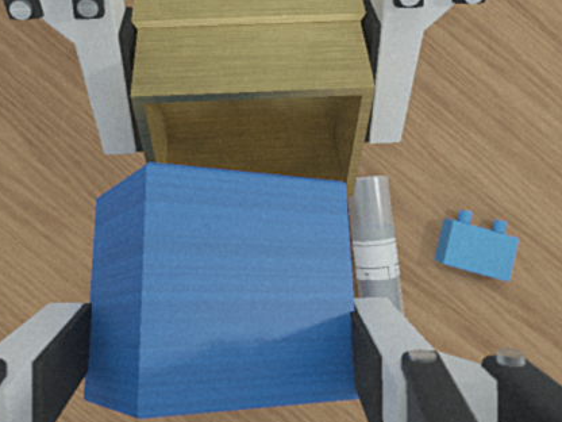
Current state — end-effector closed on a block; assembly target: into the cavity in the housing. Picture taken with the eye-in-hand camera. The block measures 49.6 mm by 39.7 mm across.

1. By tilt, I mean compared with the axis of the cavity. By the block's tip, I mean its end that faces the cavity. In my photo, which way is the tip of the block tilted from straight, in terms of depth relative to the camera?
Toward the camera
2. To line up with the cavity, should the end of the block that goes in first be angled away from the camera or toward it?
away
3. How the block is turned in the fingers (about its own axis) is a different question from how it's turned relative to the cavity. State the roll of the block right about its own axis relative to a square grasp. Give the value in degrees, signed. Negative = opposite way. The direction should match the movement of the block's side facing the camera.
28
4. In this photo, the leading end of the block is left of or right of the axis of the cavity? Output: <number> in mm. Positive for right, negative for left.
-9.8
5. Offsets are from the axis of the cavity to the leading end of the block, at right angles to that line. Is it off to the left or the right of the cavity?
left
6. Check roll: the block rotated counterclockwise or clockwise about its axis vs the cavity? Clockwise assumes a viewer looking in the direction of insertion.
Clockwise
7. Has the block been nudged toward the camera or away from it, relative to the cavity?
Away from it
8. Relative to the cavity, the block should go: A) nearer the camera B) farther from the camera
A
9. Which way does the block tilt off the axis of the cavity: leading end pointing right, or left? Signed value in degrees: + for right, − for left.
1
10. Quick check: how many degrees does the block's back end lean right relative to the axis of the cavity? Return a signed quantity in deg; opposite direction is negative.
-1
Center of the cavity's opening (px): x=254, y=152
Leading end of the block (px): x=216, y=189
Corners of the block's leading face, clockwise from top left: x=99, y=196, x=148, y=162, x=341, y=181, x=264, y=208
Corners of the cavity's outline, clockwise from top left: x=143, y=103, x=362, y=94, x=344, y=192, x=164, y=200
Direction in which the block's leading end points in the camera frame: [-0.02, -0.94, 0.34]
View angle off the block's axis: 78 deg
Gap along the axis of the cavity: 10.2 mm
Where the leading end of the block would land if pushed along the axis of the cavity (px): x=216, y=155
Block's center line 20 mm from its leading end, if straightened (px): x=217, y=263
